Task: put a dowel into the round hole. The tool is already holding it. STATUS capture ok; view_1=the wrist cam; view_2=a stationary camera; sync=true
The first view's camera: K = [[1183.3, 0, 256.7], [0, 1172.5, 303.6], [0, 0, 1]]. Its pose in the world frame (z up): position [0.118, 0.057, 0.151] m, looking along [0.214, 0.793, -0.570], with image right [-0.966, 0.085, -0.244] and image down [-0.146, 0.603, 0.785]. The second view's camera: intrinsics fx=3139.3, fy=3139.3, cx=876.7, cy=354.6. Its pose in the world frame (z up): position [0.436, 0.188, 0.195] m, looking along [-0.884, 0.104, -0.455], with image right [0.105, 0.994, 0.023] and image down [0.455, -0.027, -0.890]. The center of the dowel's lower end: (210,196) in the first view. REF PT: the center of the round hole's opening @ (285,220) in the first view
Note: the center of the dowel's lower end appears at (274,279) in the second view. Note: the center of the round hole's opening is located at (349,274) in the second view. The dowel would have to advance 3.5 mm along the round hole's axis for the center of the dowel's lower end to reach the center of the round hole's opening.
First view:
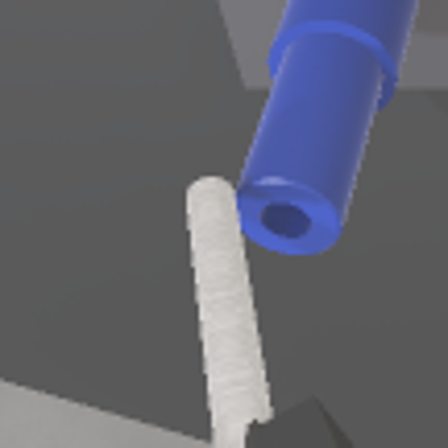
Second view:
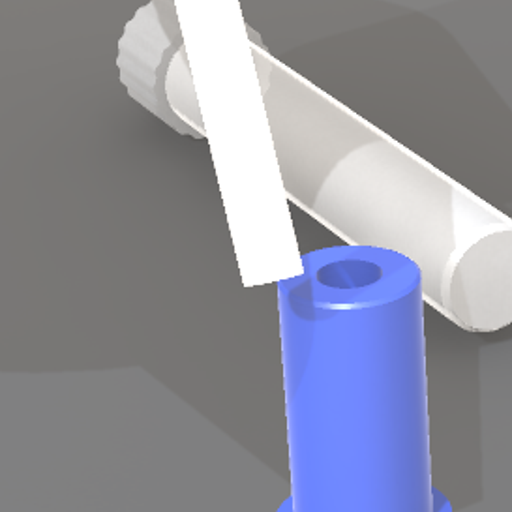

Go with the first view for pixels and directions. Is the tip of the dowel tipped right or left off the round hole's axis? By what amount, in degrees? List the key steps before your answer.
Tip at (210,196)
30 mm back along its center line: (234,365)
If it were straight, that would be at (135,401)
The difference has a component of 82.8 px right
At about 9.58 px/mm, that's 82.8 / 9.58 = 8.6 mm
Its rear end leans asin(8.6 / 30) = 17° that way, so its tip points left
Final answer: Left, 17°
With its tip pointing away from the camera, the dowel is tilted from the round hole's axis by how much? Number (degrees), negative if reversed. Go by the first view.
18
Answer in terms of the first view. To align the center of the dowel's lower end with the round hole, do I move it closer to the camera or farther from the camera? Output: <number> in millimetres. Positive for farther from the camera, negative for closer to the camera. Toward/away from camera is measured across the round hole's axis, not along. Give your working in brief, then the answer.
The first view: tip at (210,196), round hole at (285,220)
The second view: tip at (274,279), round hole at (349,274)
Let g be the gap along the axis, d the offset away from the first view's camera, and s the offset to the right in the first view
s ≈ -9.8 mm
In the first view it looks -0.1 mm out along the axis: 0.78 g + 0.63 d + 0.03 s = -0.1
In the second view it looks -7.2 mm across the axis (right is positive): 0.93 d + 0.36 s = -7.2
Solving: g = 3.4 mm, d = -3.9 mm
Final answer: 3.9
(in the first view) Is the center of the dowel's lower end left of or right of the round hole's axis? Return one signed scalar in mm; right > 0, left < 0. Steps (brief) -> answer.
Tip at (210,196), round hole at (285,220)
Gap along the axis ≈ 3.5 mm
Pushed straight in, it lands at (217,176)
Its miss has a component of 78.5 px left
Scale that way ≈ 8.04 px/mm
Offset = 78.5 / 8.04 = 9.8 mm
Final answer: -9.8
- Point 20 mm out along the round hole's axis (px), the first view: (246,347)
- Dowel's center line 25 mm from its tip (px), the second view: (212,27)
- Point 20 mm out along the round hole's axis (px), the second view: (338,88)
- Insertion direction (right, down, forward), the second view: [-0.02, 0.89, 0.46]
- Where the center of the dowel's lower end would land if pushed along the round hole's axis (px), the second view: (276,311)
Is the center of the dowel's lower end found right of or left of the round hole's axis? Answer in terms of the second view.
Left
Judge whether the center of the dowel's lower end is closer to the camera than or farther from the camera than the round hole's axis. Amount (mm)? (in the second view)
Closer, 7.6 mm
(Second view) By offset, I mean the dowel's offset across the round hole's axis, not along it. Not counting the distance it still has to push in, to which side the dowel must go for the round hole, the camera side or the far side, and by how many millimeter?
To the far side, 7.6 mm.
